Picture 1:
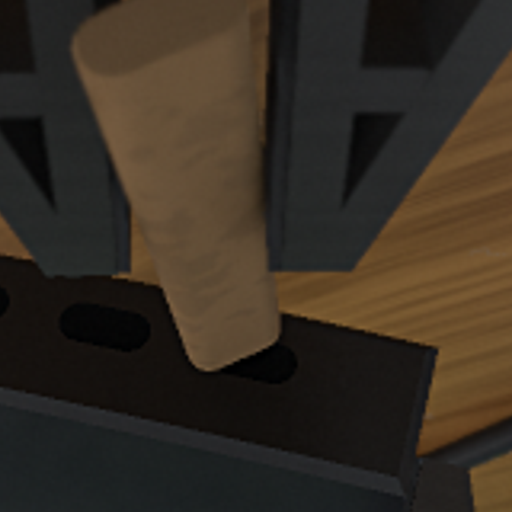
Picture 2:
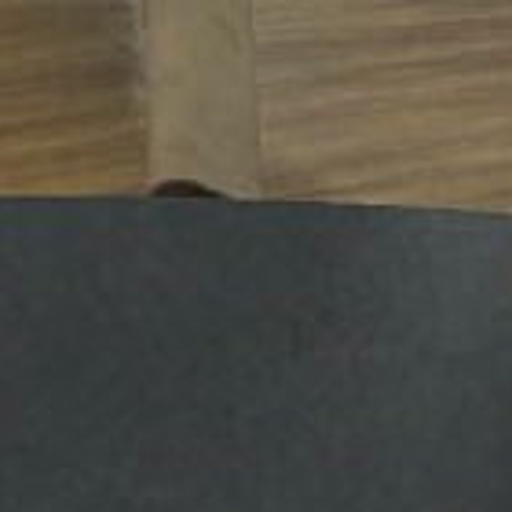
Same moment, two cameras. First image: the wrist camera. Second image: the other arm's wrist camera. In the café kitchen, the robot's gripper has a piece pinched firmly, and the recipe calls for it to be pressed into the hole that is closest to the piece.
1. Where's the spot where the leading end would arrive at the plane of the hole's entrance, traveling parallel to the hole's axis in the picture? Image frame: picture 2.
(211, 277)
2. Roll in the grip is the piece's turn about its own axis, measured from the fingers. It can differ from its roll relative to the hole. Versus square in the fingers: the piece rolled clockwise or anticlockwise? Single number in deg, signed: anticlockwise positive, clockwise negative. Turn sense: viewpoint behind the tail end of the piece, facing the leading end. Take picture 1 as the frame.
22.8
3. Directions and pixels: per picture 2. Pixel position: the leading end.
(206, 210)
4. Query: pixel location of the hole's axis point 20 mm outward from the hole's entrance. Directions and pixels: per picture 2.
(208, 79)
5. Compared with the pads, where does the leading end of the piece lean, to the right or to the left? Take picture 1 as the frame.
right
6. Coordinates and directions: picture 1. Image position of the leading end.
(233, 338)
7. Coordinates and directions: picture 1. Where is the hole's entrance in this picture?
(250, 357)
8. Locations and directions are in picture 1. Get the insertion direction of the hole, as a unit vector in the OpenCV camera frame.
[0.05, 0.29, 0.96]
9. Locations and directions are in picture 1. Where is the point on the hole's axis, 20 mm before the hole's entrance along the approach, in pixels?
(249, 238)
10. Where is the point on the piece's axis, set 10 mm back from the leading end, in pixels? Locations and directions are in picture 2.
(202, 81)
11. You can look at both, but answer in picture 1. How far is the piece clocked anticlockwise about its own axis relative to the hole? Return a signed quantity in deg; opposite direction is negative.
37.7
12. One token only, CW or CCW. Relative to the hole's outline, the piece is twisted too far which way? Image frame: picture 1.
CCW
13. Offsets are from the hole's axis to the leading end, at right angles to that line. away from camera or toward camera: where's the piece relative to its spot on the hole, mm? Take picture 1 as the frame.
toward camera, 1.0 mm
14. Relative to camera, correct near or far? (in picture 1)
Far
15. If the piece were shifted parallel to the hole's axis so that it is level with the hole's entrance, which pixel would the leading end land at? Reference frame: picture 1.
(234, 368)
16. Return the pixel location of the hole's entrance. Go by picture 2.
(227, 292)
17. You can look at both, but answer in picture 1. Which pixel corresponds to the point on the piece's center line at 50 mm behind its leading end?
(176, 93)
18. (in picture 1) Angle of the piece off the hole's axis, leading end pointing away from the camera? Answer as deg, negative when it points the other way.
12.9
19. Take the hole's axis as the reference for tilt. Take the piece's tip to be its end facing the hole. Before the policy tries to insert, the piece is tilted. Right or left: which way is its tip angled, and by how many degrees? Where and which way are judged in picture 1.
Right, 2.7 degrees
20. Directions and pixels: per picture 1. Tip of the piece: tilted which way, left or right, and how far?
2.7° to the right
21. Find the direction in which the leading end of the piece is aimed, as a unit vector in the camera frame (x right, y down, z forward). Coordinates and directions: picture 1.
[0.09, 0.06, 0.99]
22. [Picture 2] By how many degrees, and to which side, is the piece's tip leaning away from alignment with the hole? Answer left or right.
2.5 degrees, left
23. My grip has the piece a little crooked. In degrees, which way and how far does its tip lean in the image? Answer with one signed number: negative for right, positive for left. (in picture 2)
2.5°
